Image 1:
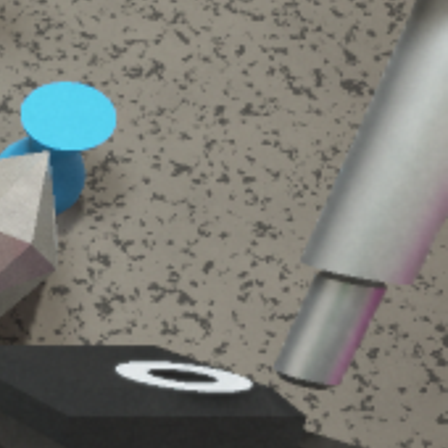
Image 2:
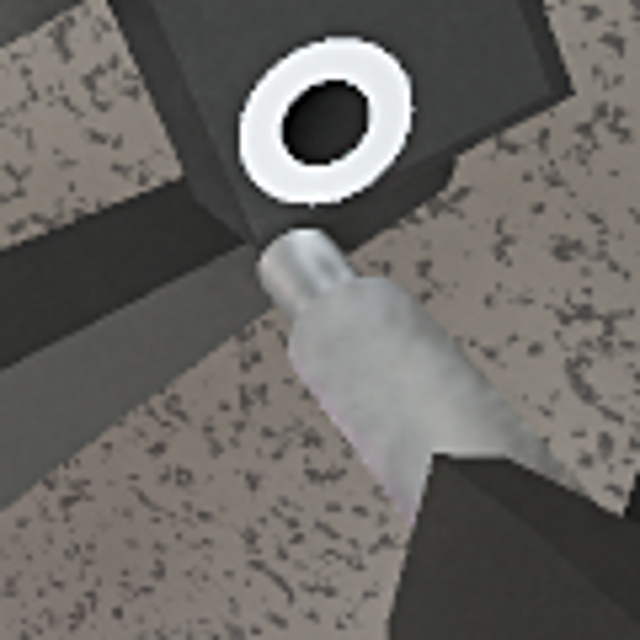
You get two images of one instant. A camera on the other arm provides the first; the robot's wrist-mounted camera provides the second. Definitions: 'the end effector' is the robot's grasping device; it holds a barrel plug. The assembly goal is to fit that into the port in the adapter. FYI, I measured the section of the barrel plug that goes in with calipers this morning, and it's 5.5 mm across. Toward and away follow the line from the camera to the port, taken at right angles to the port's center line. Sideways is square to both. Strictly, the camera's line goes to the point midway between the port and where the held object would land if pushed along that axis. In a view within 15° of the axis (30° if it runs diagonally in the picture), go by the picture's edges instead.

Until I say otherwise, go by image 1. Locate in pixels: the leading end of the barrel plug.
(302, 383)

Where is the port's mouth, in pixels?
(181, 376)

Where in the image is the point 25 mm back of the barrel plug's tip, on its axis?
(429, 114)

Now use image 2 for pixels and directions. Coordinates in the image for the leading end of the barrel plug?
(293, 258)

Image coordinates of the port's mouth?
(325, 123)

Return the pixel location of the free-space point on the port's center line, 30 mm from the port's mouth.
(546, 265)

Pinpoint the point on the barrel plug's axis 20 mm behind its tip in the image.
(410, 402)

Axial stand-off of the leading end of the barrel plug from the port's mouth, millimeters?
0.8 mm

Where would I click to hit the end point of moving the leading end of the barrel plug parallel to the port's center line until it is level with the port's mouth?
(289, 254)

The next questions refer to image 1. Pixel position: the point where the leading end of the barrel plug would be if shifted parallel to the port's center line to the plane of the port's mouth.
(300, 390)

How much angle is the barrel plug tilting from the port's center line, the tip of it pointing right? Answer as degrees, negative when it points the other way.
-8.2

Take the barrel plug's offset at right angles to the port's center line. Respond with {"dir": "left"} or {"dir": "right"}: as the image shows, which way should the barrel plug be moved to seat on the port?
{"dir": "left"}
